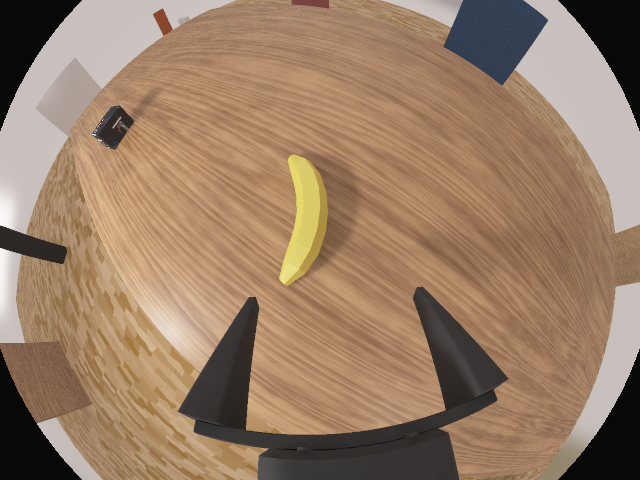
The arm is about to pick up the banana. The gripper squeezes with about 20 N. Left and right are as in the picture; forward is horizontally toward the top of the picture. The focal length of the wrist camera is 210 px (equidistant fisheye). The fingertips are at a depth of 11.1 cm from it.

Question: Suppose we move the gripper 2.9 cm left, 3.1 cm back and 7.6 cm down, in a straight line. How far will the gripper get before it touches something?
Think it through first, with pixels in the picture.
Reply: Path of the gripper's tip: (338, 300) to (299, 328)
Height above the table: 7.3 cm to -0.2 cm
After 8.1 cm, a finger hits the table at (352, 328).
Answer: About 8.1 cm

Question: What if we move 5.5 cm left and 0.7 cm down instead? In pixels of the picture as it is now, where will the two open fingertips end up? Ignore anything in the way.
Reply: (185, 294) and (320, 295)

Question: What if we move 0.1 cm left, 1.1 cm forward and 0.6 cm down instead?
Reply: (258, 282) and (408, 274)

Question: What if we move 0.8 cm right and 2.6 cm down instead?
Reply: (279, 300) and (408, 291)

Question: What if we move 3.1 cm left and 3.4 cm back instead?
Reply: (211, 352) and (363, 354)
